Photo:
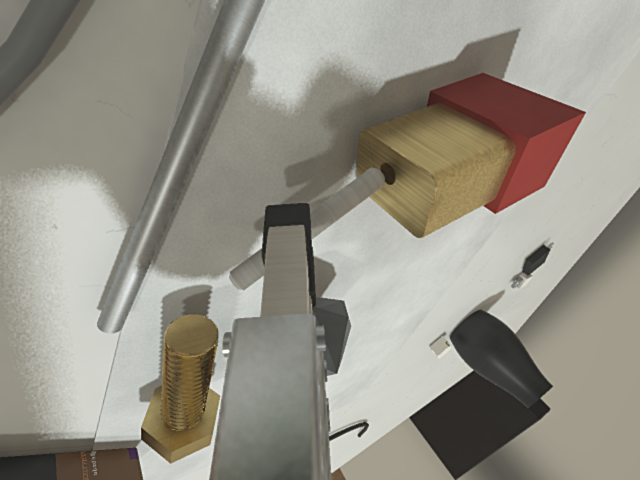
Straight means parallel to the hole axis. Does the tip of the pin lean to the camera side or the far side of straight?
It leans to the camera side, by 11.5°.

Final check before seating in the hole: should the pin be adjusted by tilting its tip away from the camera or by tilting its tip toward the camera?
It should be adjusted by tilting its tip 11.5° away from the camera.

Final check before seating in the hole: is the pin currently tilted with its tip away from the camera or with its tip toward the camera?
It is tilted with its tip 11.5° toward the camera.

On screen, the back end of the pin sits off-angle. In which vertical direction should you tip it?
Up

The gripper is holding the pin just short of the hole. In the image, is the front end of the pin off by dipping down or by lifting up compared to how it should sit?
up

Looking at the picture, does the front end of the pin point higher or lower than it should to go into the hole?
higher

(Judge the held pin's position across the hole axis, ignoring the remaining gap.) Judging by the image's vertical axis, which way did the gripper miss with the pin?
Up

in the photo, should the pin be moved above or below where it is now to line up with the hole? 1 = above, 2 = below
2
